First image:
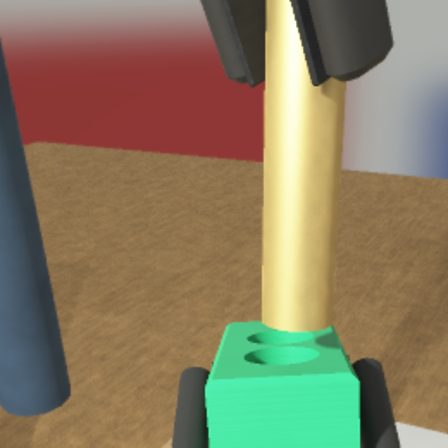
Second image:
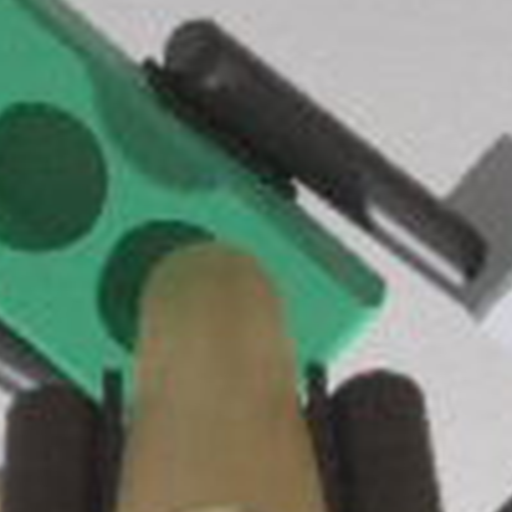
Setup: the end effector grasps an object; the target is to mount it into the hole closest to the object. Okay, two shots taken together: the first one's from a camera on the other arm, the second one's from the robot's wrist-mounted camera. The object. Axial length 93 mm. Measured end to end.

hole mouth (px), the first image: (281, 355)
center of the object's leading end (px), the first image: (297, 321)
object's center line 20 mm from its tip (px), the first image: (300, 226)
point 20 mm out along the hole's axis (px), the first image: (276, 264)
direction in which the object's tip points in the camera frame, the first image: [-0.02, 0.93, 0.37]
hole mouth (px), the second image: (168, 293)
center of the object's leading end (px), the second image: (211, 309)
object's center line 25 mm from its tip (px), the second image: (213, 363)
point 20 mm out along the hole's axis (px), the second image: (141, 329)
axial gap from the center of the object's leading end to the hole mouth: 8.4 mm
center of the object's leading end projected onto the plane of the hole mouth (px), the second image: (220, 295)
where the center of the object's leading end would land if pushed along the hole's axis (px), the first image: (298, 359)
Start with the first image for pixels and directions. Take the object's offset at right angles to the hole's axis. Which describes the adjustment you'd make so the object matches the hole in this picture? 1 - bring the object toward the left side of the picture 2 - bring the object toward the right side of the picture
1
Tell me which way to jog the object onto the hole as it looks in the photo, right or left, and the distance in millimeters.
Left, 3.8 millimeters
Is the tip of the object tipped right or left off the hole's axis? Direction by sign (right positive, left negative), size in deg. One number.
-4.3
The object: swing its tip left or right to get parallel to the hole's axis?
right
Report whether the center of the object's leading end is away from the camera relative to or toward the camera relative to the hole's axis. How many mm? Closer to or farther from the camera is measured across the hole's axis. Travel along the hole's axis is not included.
4.5 mm toward
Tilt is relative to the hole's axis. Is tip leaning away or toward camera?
away
